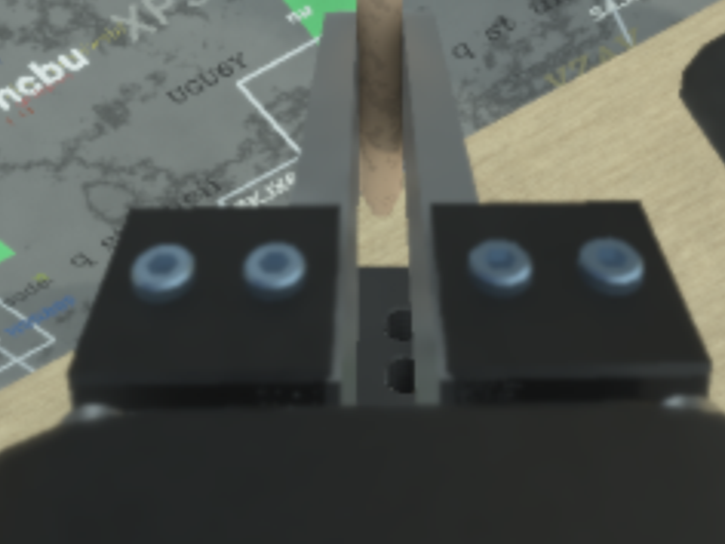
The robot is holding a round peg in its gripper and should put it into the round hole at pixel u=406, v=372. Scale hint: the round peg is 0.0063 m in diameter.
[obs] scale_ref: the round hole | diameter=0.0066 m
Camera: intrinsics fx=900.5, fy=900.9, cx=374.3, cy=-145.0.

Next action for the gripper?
Shift the round peg 4 mm to the right and 1 mm nearer to the camera. Then guide it straight in.
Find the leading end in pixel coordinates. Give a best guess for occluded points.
x=381, y=209
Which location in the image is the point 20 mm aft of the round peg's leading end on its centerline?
x=380, y=90
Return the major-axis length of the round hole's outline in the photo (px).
42 px
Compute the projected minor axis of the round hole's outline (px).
34 px
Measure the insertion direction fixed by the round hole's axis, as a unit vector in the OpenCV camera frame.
[0.01, 0.96, 0.28]
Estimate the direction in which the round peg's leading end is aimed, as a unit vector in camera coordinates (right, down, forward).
[0.01, 0.96, 0.29]
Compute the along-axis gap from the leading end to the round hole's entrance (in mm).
30 mm
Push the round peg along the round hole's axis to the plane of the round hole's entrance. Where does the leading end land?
x=383, y=369
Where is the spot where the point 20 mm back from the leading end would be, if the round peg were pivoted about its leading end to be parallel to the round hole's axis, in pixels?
x=380, y=90
